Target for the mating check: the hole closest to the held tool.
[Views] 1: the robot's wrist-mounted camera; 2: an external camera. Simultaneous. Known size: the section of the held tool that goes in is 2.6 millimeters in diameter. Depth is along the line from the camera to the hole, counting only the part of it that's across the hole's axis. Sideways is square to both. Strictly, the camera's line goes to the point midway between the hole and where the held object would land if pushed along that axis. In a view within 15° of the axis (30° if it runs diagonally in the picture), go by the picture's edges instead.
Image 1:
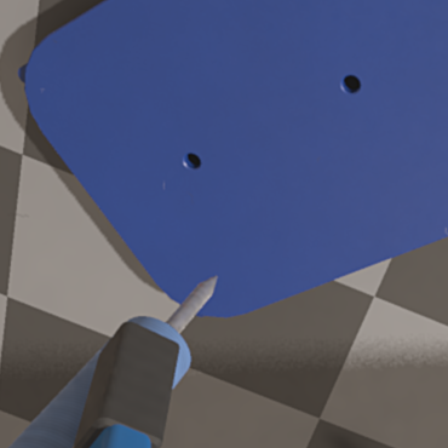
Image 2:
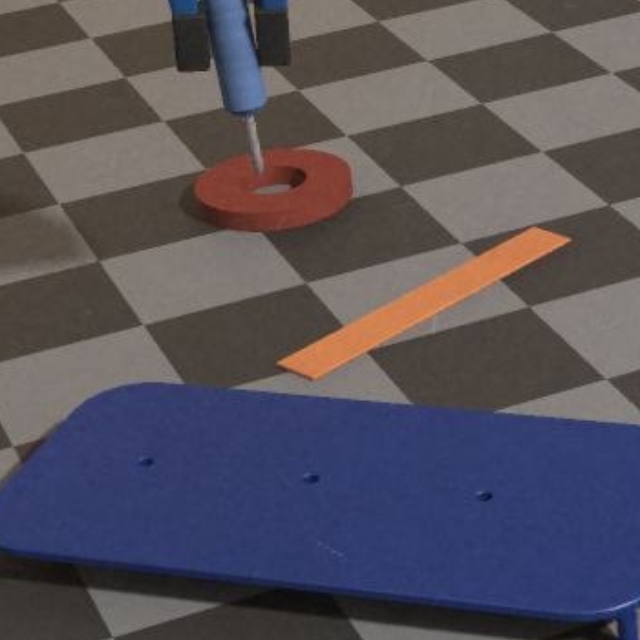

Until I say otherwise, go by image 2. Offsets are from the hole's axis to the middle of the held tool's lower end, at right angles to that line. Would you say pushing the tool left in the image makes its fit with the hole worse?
Yes

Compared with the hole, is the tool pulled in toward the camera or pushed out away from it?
Pushed out

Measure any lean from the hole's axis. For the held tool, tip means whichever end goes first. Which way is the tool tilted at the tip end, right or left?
Right

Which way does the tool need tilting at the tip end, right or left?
Left

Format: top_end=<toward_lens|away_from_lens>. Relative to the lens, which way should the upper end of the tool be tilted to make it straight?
top_end=toward_lens

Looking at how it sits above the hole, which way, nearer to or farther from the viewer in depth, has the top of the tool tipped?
Away from the viewer
